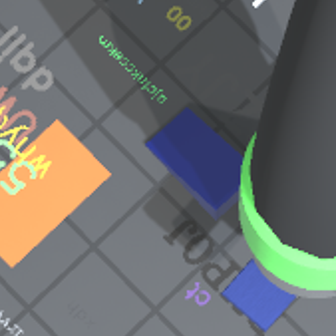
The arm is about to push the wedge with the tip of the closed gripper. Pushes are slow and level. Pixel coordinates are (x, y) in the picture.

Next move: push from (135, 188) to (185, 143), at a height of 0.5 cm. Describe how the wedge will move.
It slides, and turns clockwise by about 50° (seen from above).
